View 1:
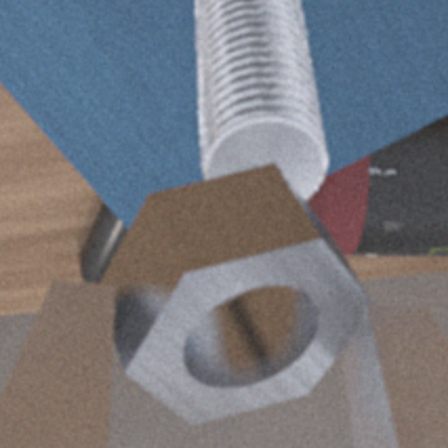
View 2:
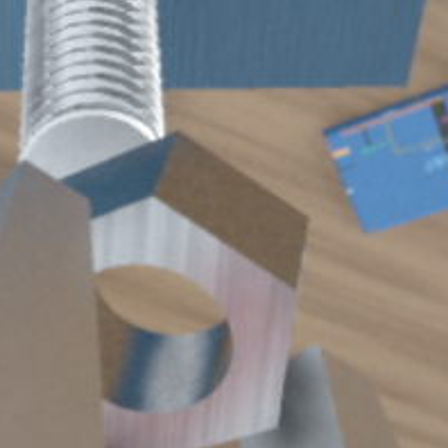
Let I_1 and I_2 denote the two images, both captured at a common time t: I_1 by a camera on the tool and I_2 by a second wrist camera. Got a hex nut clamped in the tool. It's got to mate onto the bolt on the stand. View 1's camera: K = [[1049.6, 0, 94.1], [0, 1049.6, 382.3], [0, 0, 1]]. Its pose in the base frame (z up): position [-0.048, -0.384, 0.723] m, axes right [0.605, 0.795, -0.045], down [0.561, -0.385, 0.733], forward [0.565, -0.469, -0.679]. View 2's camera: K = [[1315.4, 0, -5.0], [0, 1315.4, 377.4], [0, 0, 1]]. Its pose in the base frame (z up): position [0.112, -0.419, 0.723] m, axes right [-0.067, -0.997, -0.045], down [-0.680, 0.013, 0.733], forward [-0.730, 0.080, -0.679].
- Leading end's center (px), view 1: x=212, y=260
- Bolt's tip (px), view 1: x=264, y=170
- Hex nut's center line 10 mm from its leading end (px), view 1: x=240, y=317
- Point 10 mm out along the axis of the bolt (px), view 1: x=270, y=220
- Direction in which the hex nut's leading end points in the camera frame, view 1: [-0.25, -0.73, 0.64]
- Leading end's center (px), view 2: x=168, y=266
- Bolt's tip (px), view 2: x=92, y=171
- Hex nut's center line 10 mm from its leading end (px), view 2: x=150, y=320
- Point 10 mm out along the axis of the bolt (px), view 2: x=93, y=234
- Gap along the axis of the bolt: 13.6 mm
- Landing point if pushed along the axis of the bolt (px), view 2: x=163, y=179
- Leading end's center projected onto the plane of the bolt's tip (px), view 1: x=209, y=191
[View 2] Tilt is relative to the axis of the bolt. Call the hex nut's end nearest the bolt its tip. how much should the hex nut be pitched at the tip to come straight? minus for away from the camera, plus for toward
+12°
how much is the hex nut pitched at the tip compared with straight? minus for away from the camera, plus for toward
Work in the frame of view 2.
-12°
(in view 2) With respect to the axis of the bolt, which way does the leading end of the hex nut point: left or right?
Right
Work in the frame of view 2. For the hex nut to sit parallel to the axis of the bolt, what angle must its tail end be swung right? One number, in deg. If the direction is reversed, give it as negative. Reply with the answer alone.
12
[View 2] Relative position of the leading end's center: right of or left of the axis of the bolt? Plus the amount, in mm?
Right, 7.4 mm
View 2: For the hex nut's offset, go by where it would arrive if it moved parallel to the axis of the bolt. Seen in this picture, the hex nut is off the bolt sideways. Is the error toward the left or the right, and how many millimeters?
Toward the right, 7.4 mm
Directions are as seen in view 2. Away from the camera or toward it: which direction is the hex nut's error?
Away from the camera.
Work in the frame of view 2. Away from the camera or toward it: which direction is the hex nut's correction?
Toward the camera.
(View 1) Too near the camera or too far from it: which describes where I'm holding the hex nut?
Too far from it.
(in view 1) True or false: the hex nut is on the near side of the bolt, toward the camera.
False
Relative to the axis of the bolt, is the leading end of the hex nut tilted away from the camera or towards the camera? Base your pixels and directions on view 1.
Towards
